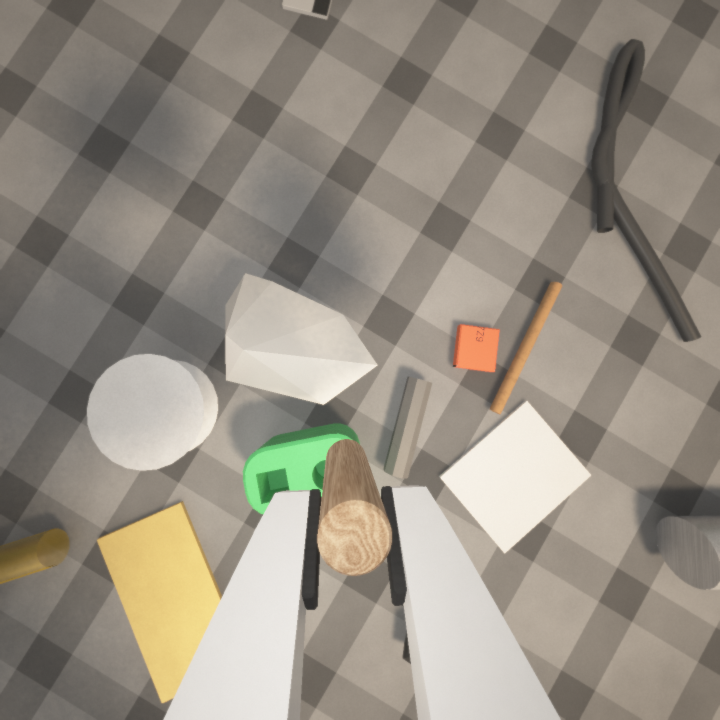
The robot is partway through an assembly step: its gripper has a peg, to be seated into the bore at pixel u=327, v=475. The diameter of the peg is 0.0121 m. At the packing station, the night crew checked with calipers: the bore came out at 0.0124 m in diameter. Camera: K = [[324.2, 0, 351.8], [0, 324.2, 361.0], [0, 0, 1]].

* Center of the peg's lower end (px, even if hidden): x=346, y=458
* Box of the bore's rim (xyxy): [312, 459, 342, 490]
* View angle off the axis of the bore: 17°
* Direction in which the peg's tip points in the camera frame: [-0.05, 0.02, 1.00]
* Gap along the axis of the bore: 34 mm
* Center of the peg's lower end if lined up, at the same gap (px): x=320, y=509
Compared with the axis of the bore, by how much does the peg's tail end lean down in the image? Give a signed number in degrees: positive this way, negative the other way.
1
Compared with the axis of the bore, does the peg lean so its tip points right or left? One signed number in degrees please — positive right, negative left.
-2
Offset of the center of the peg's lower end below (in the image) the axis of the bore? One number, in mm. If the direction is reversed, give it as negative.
-15
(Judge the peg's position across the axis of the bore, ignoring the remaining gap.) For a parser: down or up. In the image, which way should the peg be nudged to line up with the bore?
down
